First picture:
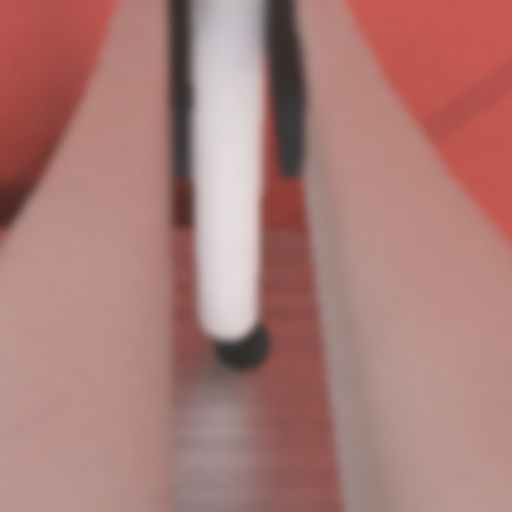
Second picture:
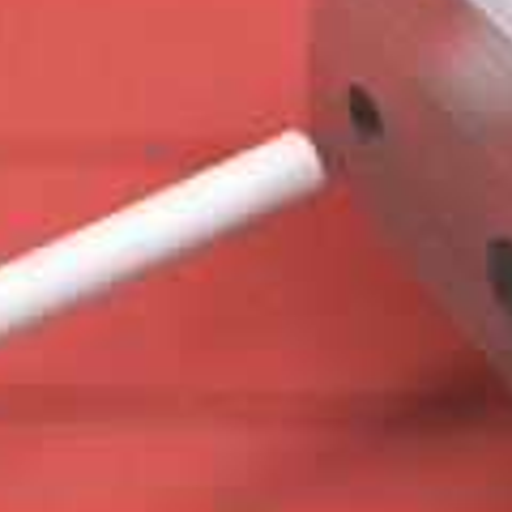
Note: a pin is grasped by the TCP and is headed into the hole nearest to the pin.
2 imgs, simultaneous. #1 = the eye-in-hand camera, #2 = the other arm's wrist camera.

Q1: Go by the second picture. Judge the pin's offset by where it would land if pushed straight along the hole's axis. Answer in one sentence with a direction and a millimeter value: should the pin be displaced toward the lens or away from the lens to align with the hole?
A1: It should be displaced 1 mm away from the lens.
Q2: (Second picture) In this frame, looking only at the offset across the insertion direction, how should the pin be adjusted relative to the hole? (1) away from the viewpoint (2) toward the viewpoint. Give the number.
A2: 1
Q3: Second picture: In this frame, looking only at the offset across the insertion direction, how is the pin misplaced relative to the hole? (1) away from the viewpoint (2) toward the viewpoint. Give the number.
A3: 2
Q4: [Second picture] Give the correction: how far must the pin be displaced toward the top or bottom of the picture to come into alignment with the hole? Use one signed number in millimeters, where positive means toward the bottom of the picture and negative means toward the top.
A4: -1 mm
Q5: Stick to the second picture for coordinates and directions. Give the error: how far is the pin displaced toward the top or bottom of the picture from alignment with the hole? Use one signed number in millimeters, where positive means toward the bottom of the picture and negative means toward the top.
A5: +1 mm
